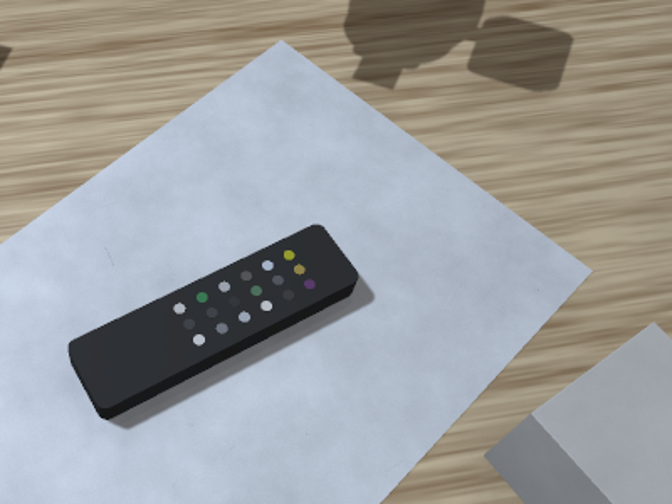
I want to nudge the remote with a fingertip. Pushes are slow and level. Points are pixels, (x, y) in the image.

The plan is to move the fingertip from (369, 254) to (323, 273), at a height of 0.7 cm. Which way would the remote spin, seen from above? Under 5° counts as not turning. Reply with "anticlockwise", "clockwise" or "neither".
neither
